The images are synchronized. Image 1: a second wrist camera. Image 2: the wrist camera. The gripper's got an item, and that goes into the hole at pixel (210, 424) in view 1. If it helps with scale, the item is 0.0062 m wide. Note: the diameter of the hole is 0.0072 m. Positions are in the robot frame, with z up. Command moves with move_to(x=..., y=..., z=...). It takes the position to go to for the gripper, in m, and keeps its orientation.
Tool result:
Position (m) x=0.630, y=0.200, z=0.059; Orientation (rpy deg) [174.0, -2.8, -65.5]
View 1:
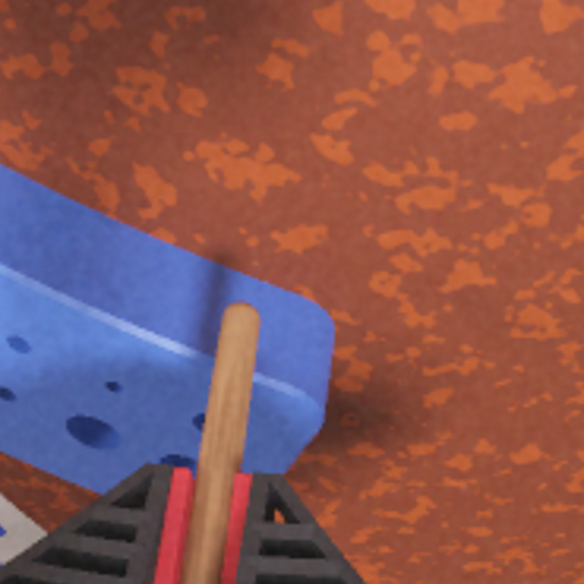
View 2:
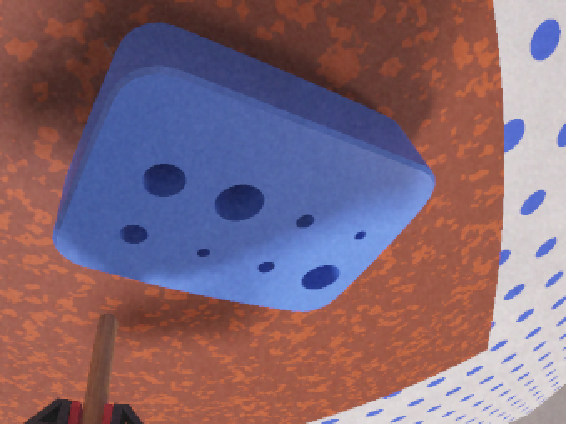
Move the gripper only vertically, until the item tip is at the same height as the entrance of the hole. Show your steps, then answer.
Now at x=0.630, y=0.200, z=0.059
Move by x=0.000, y=0.000, z=-0.001
x: 0.630 + 0.000 = 0.630
y: 0.200 + 0.000 = 0.200
z: 0.059 - 0.001 = 0.058
So: move_to(x=0.630, y=0.200, z=0.058)
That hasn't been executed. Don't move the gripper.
move_to(x=0.630, y=0.200, z=0.059)
